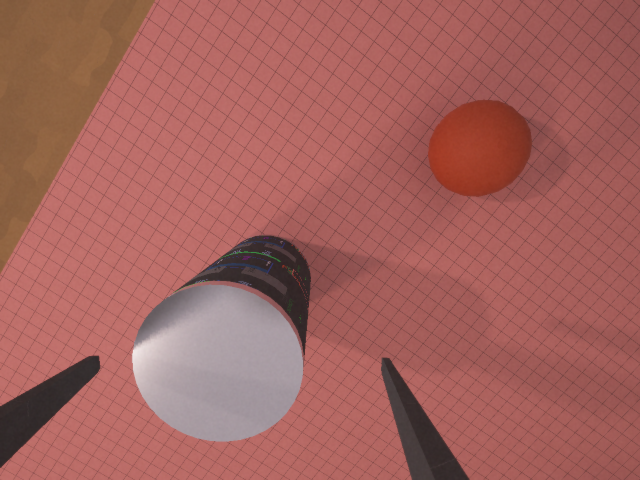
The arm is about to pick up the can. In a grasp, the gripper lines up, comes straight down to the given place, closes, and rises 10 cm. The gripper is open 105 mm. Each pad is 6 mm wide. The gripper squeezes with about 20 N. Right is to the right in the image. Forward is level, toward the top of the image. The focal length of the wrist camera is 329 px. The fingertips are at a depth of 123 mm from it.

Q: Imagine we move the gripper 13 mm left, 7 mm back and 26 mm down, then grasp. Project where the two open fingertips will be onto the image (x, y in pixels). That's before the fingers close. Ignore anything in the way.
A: (111, 346) and (342, 347)

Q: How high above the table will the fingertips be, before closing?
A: 100 mm

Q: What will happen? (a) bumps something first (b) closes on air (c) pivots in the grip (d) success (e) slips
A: d
